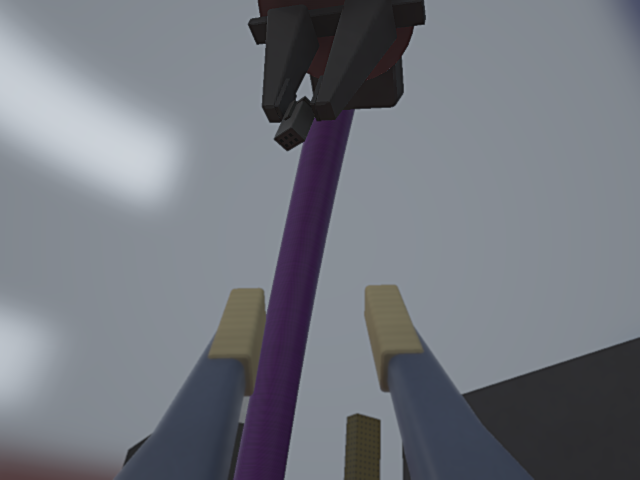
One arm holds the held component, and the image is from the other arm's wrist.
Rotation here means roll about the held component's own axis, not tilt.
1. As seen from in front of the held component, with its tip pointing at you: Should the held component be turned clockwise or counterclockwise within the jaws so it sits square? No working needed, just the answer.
clockwise
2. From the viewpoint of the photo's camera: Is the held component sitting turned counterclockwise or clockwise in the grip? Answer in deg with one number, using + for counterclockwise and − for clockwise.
+30
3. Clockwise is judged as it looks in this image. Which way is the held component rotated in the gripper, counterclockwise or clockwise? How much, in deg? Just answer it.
counterclockwise, 30°
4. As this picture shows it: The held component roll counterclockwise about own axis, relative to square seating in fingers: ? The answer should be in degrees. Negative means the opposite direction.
+30
